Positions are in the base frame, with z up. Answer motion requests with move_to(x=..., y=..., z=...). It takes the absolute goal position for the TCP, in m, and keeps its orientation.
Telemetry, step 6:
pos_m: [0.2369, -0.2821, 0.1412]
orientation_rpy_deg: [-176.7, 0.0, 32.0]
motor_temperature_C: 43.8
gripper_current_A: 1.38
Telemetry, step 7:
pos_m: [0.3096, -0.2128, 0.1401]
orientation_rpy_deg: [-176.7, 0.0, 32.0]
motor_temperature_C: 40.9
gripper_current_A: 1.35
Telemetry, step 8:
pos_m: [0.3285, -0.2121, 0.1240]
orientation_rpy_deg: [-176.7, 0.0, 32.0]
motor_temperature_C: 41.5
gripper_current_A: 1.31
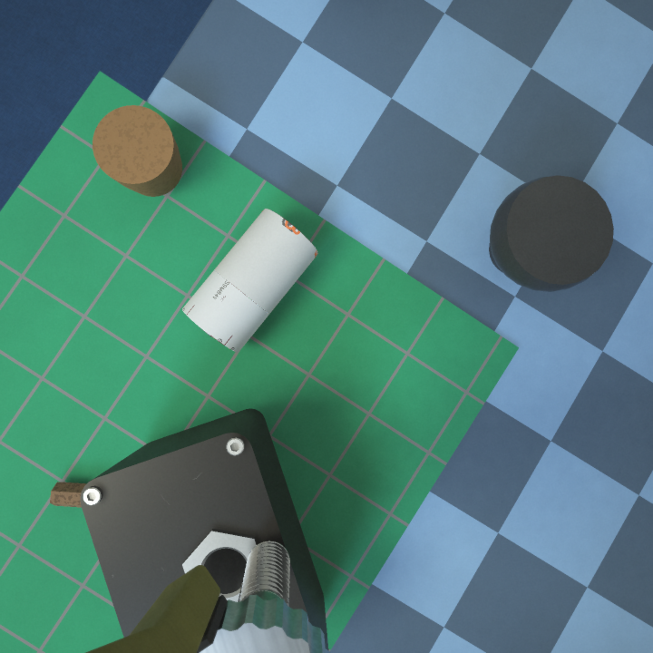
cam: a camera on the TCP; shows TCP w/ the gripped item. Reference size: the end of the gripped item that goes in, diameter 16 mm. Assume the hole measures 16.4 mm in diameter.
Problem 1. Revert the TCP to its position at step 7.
move_to(x=0.3096, y=-0.2128, z=0.1401)
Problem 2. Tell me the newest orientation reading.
[-176.7, 0.0, 32.0]
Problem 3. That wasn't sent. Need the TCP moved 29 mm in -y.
move_to(x=0.3285, y=-0.2411, z=0.1240)
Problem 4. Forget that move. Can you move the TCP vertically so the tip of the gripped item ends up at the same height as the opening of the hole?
move_to(x=0.3285, y=-0.2121, z=0.1237)
